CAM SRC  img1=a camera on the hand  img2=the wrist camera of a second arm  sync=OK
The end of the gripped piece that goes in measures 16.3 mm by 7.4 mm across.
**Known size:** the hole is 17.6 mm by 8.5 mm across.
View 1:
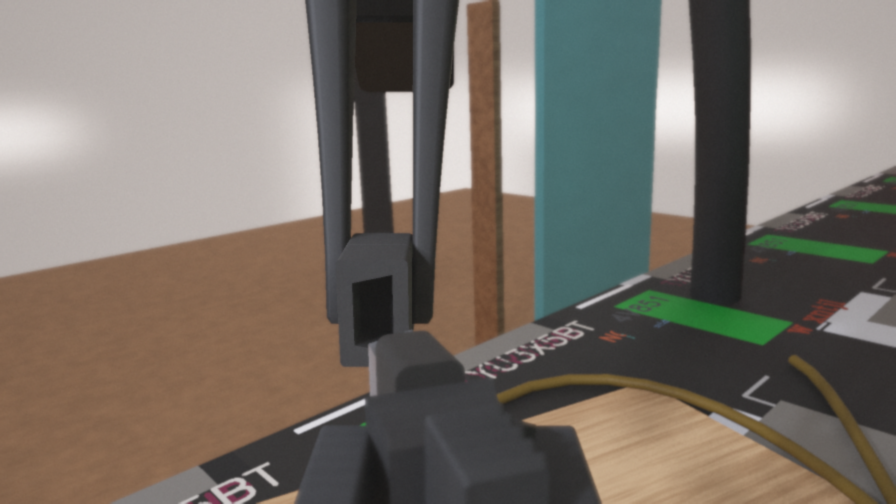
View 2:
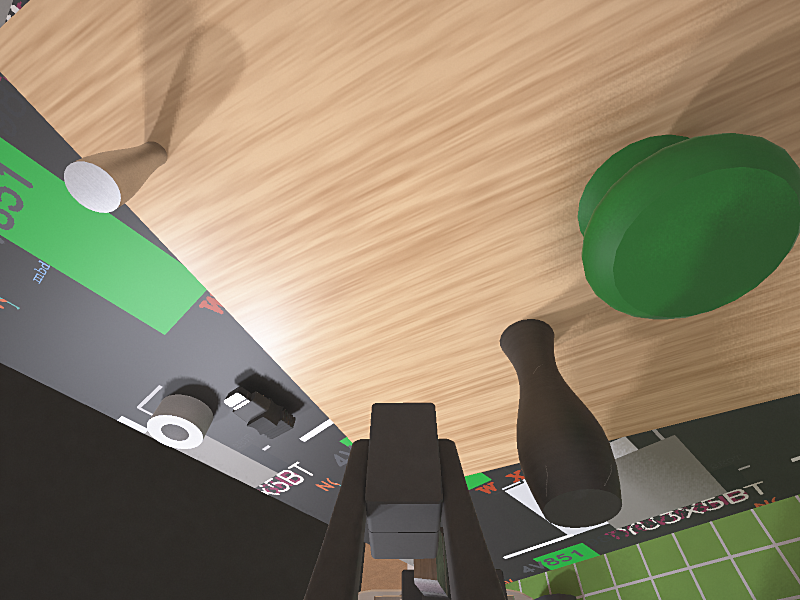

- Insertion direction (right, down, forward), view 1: [0.00, -0.26, 0.96]

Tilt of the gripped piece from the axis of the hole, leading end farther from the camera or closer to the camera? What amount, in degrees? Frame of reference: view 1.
5° farther

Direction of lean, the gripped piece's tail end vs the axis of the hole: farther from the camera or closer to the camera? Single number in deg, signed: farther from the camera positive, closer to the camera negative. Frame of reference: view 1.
-5
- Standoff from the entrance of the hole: 27 mm
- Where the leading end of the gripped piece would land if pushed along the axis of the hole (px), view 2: [427, 503]
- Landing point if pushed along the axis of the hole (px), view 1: [400, 315]
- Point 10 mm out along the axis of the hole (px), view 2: [404, 524]
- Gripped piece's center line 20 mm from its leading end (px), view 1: [422, 432]
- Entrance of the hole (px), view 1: [373, 314]
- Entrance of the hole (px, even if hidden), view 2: [404, 504]

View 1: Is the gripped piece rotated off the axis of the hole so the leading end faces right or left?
Left

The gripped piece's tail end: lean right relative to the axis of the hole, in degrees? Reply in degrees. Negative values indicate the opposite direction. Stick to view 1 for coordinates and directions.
18
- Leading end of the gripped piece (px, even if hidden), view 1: [389, 373]
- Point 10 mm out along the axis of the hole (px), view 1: [367, 332]
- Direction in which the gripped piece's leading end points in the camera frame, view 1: [-0.32, -0.24, 0.92]
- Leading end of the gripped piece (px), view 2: [424, 553]
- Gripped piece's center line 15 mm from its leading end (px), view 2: [438, 573]
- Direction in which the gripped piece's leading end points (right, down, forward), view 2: [-0.32, -0.77, -0.55]
